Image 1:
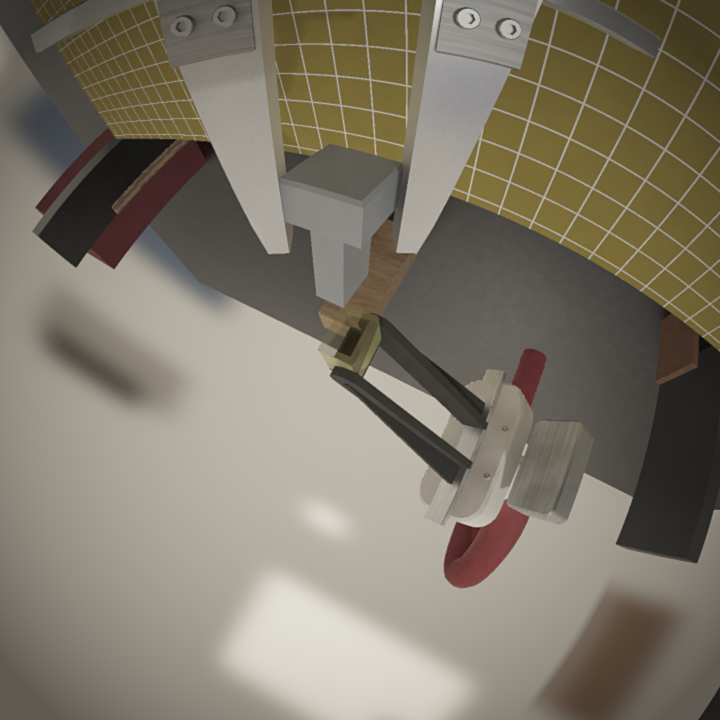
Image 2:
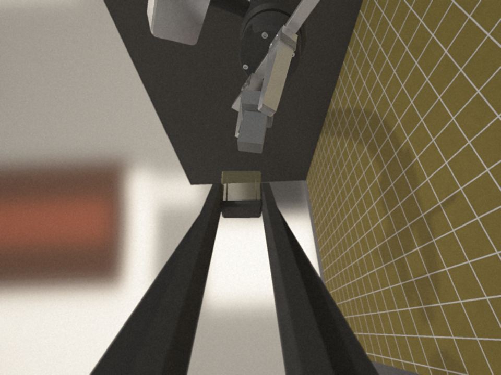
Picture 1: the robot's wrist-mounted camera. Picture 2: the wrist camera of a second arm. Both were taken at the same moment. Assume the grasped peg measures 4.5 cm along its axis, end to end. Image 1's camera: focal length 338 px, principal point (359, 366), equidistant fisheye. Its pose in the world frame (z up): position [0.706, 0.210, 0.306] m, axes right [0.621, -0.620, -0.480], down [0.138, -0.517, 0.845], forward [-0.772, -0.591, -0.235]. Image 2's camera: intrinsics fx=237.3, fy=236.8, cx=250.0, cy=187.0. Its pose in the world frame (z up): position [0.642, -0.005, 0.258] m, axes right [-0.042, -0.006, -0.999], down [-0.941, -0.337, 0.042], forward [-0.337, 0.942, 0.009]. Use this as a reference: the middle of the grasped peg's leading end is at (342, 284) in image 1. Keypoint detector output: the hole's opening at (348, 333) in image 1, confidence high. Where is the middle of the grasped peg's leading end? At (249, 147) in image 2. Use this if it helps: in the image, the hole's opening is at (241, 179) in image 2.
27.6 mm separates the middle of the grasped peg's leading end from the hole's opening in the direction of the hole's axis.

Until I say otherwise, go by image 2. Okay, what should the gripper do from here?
Tilt the grasped peg's tail end 10° left and 5° farther from the camera, pivoting on its tip. Move the grasped peg 5.5 mm left. Then slide it straight in.
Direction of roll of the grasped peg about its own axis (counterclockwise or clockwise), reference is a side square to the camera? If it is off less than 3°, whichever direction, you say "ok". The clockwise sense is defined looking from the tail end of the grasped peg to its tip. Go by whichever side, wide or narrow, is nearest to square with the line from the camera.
clockwise
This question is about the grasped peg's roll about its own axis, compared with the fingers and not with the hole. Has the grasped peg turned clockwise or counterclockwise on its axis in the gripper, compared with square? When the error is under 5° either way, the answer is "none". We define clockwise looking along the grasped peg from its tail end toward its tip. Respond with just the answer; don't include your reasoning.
clockwise
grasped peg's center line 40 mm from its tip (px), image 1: (343, 184)
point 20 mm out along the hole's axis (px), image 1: (339, 308)
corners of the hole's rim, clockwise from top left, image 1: (346, 311), (369, 319), (350, 356), (326, 346)
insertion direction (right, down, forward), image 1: [0.12, 0.34, 0.93]
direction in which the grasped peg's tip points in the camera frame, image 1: [-0.04, 0.46, 0.89]
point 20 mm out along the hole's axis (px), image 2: (241, 155)
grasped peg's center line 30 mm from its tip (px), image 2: (256, 116)
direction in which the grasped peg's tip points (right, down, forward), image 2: [-0.17, 0.86, -0.48]
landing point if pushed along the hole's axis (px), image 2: (250, 179)
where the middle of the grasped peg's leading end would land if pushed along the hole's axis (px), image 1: (353, 321)
